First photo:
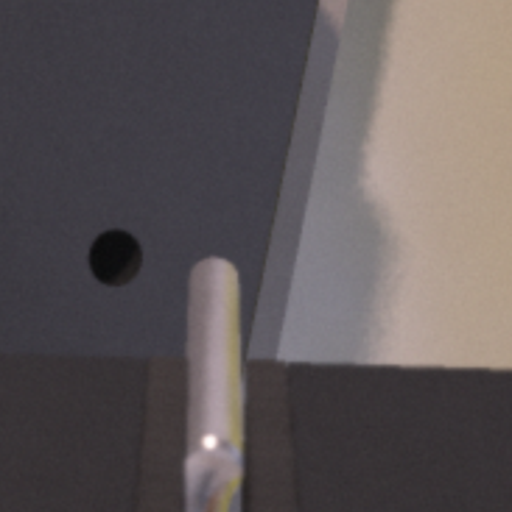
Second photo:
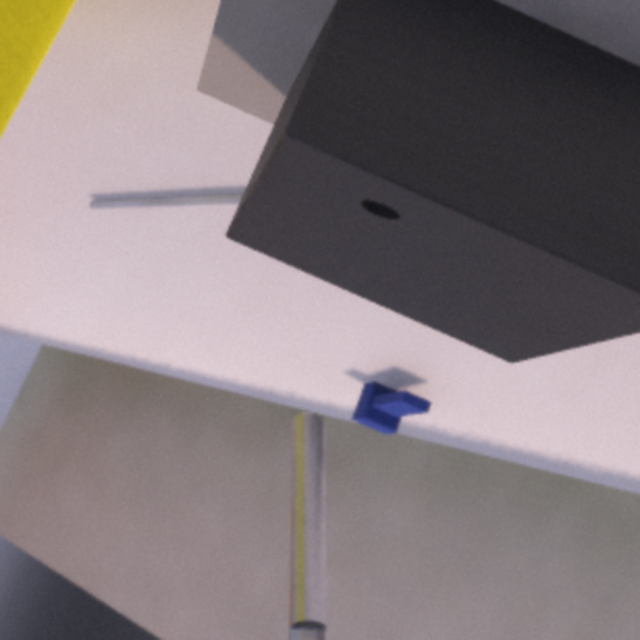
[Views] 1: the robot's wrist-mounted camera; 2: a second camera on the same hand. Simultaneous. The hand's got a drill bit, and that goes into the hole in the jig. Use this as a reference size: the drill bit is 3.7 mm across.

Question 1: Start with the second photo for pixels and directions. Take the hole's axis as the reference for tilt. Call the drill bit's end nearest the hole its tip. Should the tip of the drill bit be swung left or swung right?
It should be swung right.
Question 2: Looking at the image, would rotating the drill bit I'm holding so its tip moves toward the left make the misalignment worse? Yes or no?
Yes
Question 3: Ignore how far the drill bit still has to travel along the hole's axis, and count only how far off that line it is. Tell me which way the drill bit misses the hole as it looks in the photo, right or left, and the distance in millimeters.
Right, 0.9 millimeters
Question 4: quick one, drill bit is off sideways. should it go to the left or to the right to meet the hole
to the left
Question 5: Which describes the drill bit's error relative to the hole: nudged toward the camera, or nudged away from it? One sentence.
It's nudged toward the camera.
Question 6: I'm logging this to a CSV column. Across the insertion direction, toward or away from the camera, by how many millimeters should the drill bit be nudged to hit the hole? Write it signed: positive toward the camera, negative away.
-1.1
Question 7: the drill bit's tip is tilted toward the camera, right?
no
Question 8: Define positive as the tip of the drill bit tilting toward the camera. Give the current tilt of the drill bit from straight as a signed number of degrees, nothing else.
-29
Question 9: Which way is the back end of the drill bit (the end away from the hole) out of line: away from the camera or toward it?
Toward it
